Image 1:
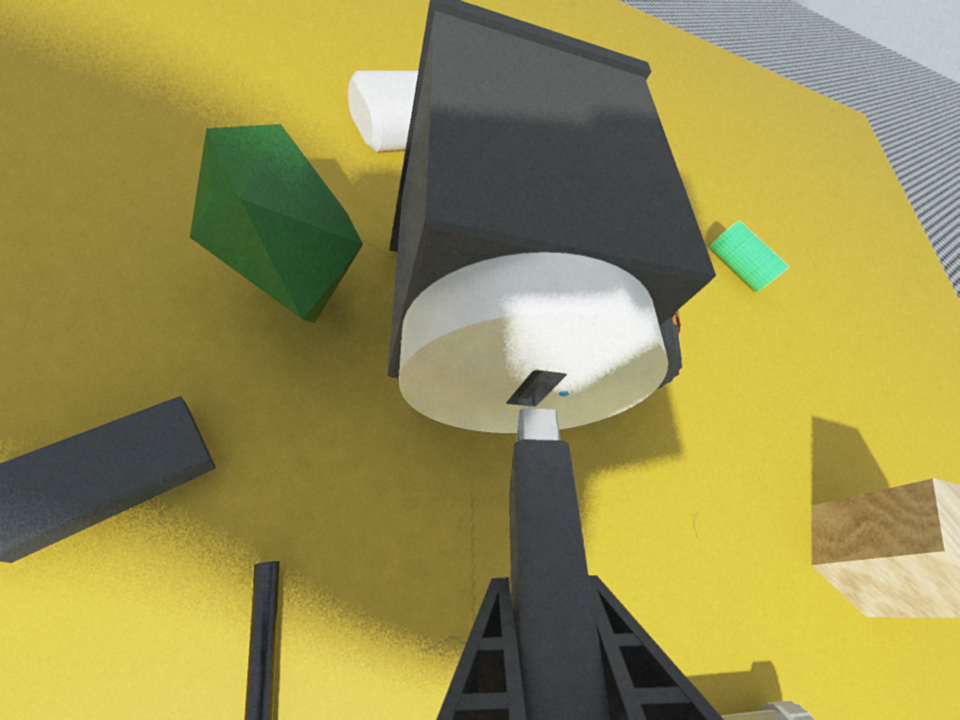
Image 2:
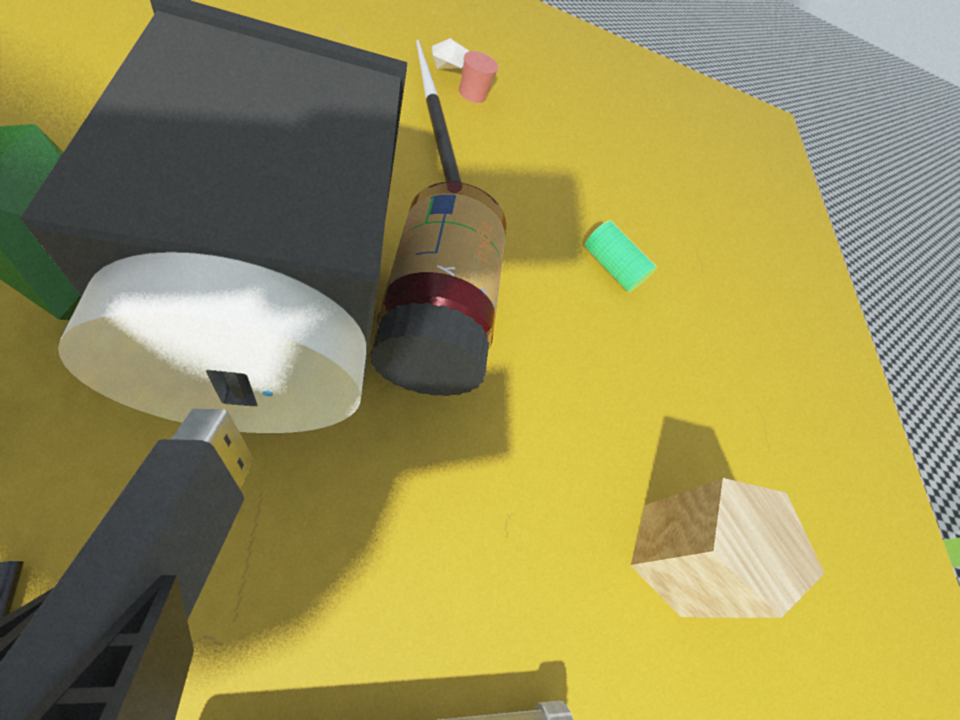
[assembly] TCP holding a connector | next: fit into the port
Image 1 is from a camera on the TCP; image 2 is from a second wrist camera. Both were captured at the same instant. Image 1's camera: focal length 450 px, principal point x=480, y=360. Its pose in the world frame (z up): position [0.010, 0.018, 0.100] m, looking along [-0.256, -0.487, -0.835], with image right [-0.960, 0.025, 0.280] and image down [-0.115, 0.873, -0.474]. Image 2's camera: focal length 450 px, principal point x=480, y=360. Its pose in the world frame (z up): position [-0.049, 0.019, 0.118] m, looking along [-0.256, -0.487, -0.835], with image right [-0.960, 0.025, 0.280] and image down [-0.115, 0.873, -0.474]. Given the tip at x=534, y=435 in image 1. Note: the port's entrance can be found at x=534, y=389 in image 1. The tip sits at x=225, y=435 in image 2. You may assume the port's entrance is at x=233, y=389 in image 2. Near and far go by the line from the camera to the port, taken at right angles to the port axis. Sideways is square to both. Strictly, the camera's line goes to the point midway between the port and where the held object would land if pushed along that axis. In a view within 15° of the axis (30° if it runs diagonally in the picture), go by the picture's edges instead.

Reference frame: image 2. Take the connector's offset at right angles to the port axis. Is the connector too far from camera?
Yes
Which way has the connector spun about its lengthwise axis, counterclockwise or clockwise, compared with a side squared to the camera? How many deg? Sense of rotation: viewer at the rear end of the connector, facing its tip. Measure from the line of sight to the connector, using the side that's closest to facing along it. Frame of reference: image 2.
36° counterclockwise
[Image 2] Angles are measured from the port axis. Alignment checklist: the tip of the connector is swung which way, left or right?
right
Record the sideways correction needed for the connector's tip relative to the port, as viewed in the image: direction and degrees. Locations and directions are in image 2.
Left, 12°
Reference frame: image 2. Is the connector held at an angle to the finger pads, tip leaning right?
yes
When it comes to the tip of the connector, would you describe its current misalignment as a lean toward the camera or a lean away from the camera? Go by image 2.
Away
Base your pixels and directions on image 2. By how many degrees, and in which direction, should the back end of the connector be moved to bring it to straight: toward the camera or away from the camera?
15°, away from the camera
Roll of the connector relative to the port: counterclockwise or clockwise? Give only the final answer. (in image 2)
counterclockwise
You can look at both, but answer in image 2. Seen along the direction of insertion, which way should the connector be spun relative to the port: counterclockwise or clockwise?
It should be spun clockwise.
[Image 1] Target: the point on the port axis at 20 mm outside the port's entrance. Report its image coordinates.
x=544, y=489
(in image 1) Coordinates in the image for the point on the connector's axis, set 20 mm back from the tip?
x=541, y=531
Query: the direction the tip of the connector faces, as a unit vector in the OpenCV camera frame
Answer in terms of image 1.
[0.03, -0.66, 0.75]
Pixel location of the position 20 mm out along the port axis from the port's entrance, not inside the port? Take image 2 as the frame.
x=207, y=489
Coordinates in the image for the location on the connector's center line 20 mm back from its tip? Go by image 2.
x=170, y=531
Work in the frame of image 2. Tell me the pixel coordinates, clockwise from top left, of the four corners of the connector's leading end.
x=190, y=407, x=227, y=408, x=255, y=461, x=222, y=460
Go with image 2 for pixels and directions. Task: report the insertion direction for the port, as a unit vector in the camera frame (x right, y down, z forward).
[-0.03, -0.87, 0.49]
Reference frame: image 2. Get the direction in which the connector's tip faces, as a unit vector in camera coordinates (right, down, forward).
[0.03, -0.66, 0.75]
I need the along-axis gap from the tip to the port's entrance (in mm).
9.0
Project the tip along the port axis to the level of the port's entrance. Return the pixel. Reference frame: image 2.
x=236, y=394
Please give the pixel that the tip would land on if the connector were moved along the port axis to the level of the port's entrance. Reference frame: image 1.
x=530, y=394
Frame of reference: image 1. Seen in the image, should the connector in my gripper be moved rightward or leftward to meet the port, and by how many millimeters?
Rightward, 0.9 mm
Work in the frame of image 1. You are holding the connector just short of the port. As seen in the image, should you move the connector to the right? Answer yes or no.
Yes
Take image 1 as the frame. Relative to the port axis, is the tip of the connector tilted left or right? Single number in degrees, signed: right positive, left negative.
0
